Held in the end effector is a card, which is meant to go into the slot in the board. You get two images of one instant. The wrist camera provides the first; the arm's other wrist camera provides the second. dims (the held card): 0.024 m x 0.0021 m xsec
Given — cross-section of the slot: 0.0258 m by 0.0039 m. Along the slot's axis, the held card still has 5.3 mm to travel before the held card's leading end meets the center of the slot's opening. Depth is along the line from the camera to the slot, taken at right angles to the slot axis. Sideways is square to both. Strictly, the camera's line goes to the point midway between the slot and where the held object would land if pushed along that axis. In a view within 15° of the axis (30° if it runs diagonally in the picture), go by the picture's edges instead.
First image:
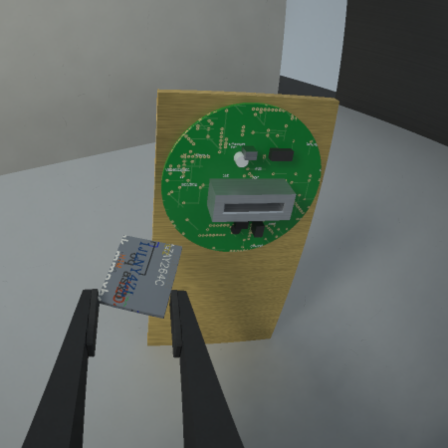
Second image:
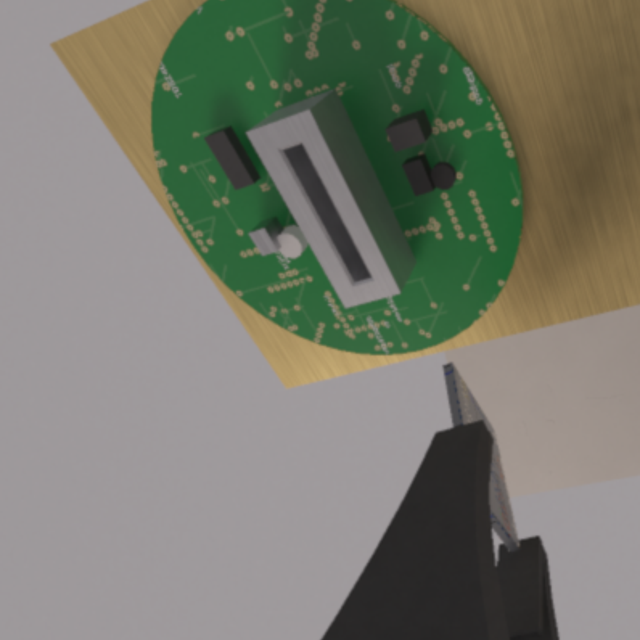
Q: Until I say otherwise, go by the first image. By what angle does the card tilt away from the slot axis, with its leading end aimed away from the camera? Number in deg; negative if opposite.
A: -8

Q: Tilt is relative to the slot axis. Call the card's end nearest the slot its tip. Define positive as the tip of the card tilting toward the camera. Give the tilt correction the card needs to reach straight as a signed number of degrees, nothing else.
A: -8

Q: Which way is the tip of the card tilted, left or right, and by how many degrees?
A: Right, 19 degrees

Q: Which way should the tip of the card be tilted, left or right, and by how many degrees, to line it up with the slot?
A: Left, 19 degrees
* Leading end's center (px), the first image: [152, 242]
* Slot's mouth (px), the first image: [254, 208]
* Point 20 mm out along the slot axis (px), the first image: [269, 237]
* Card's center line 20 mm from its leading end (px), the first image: [139, 282]
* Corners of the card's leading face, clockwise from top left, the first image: [123, 234], [182, 246], [182, 249], [123, 237]
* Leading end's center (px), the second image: [470, 399]
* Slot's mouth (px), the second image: [329, 218]
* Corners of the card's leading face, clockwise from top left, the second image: [442, 364], [452, 361], [494, 429], [486, 433]
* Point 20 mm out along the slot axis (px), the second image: [289, 267]
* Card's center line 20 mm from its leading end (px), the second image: [484, 473]
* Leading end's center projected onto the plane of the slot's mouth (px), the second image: [474, 385]
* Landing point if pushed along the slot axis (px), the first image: [152, 234]

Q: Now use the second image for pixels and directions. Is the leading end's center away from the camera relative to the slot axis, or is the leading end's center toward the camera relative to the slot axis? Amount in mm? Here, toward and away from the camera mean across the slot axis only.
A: Away, 19 mm

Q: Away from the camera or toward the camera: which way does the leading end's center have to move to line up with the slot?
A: Toward
